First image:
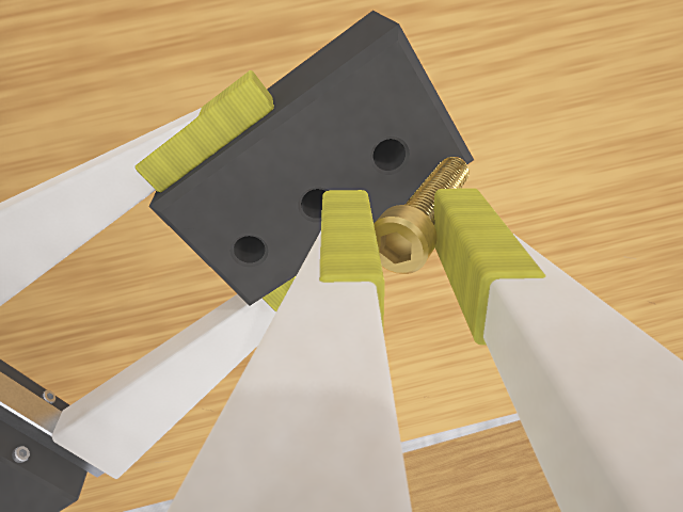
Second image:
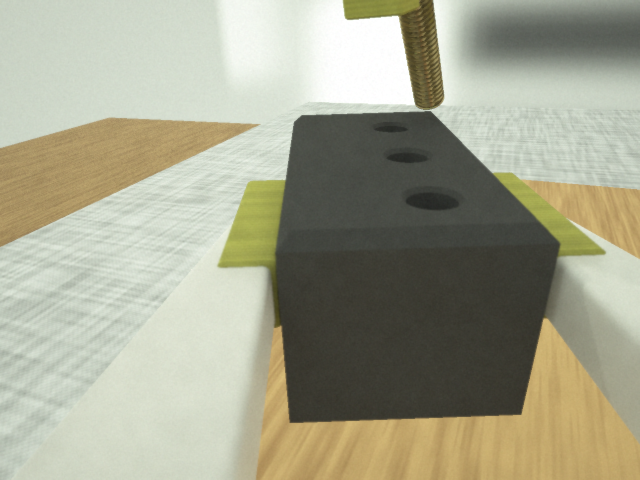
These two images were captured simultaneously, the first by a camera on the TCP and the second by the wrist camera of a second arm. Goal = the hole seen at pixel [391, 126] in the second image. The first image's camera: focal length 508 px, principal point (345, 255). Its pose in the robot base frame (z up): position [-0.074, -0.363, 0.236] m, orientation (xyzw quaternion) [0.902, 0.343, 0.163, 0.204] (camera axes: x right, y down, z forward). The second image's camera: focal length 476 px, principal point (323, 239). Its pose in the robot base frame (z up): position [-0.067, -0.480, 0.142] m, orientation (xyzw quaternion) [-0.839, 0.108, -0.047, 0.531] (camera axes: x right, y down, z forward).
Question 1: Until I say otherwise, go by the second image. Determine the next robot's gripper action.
Swing the gripped screw's tail end 11° right and 32° farther from the camera, pivoting on its tip. Move the gripped screw 9.0 mm left and 13.1 mm closer to the camera. Then slide it straight in.
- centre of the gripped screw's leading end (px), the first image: (453, 171)
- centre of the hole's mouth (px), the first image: (390, 156)
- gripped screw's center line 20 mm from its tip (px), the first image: (429, 203)
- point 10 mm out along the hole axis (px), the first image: (398, 170)
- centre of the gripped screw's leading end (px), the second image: (429, 99)
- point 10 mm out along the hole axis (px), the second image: (393, 84)
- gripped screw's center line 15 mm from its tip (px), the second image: (422, 51)
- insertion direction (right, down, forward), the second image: [0.03, 0.89, 0.46]
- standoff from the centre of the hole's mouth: 3.8 mm
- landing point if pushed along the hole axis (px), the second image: (428, 114)
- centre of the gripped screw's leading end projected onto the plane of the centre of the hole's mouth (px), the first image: (449, 165)

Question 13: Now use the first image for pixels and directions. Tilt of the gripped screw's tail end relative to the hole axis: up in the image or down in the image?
down

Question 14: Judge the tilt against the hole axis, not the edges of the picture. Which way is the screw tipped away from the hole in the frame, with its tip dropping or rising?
rising

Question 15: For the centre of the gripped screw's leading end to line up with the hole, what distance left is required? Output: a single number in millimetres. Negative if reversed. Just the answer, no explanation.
15.6

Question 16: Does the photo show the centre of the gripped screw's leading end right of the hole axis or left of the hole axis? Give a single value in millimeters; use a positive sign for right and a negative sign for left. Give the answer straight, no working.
15.6
